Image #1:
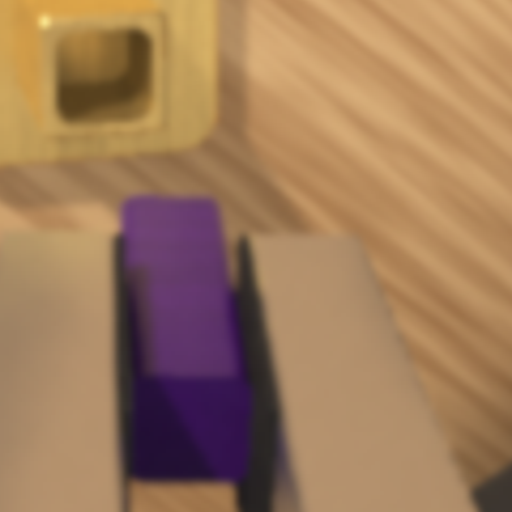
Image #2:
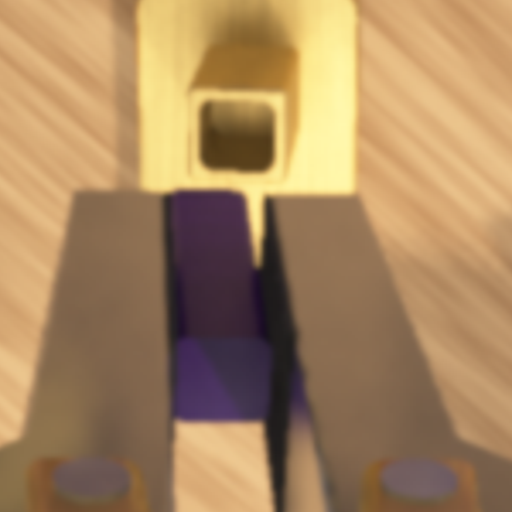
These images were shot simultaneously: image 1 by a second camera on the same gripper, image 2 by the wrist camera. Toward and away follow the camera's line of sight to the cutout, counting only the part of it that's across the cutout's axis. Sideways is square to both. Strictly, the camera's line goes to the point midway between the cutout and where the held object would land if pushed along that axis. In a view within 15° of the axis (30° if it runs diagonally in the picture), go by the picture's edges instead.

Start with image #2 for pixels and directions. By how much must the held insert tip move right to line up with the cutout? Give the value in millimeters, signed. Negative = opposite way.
-0.1
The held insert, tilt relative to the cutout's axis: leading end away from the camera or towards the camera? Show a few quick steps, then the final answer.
Leading end at (206, 226)
30 mm back along its center line: (220, 373)
If it were straight, that would be at (155, 372)
The difference has a component of 17.8 px towards the camera
At about 10.98 px/mm, that's 17.8 / 10.98 = 1.6 mm
Its rear end leans asin(1.6 / 30) = 3° that way, so its leading end points away from the camera
Answer: away
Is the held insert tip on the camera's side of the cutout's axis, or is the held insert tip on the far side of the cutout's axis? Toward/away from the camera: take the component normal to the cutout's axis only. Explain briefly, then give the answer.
Image #2: leading end at (206, 226), cutout at (236, 136)
Image #1: leading end at (170, 243), cutout at (104, 76)
Let g be the gap along the axis, d the offset away from image #2's camera, and s the offset to the right in image #2
s ≈ 0.1 mm
In image #2 it looks 8.9 mm out along the axis: 0.37 g + 0.93 d = 8.9
In image #1 it looks 13.3 mm out along the axis: 0.35 g - 0.64 d - 0.68 s = 13.3
Solving: g = 32.2 mm, d = -3.3 mm
Answer: camera's side
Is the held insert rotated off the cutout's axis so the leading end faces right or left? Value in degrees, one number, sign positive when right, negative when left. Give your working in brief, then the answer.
Leading end at (206, 226)
30 mm back along its center line: (220, 373)
If it were straight, that would be at (155, 372)
The difference has a component of 61.7 px right
At about 12.59 px/mm, that's 61.7 / 12.59 = 4.9 mm
Its rear end leans asin(4.9 / 30) = 9° that way, so its leading end points left
Answer: -9
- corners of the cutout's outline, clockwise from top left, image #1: (54, 32), (153, 25), (154, 120), (56, 127)
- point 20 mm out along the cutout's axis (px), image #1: (150, 151)
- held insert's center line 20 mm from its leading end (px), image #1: (180, 355)
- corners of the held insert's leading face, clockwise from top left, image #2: (166, 187), (249, 188), (245, 263), (164, 262)
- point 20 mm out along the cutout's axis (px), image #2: (213, 204)
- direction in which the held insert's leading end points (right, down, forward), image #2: [-0.01, -0.28, 0.96]
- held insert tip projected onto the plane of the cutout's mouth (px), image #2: (246, 112)
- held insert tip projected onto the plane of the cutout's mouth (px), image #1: (93, 109)
